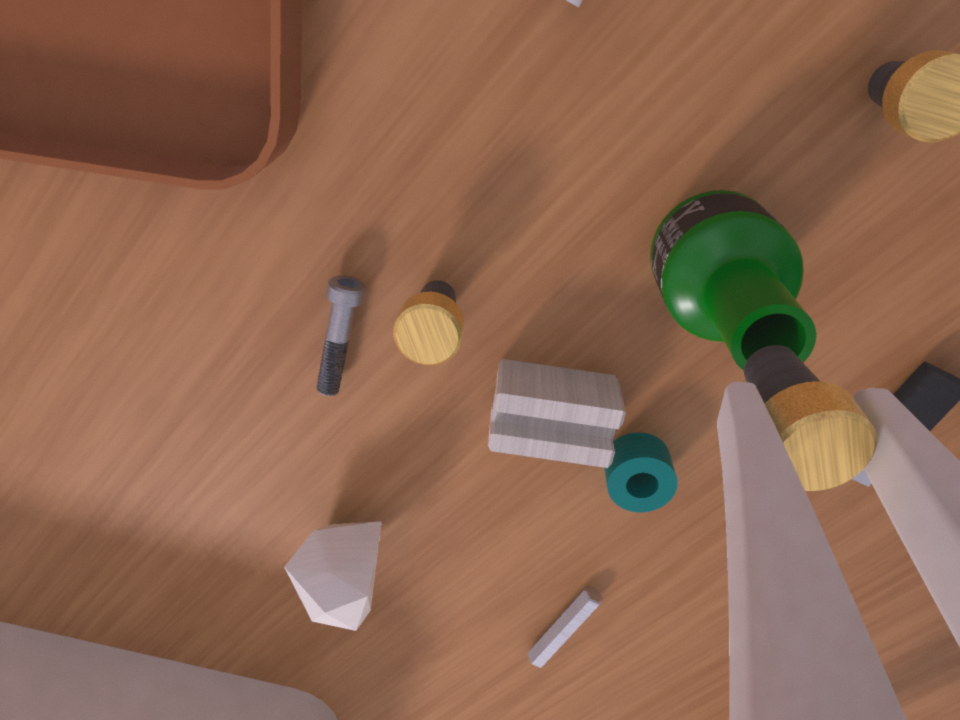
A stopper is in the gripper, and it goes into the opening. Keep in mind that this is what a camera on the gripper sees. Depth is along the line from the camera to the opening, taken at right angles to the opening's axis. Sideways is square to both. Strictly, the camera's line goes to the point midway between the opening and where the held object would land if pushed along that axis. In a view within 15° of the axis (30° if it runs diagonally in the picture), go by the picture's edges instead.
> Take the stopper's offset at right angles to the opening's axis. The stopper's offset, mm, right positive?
-3.5 mm
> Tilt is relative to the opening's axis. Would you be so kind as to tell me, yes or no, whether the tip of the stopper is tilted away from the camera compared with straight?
No
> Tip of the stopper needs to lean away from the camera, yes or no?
Yes
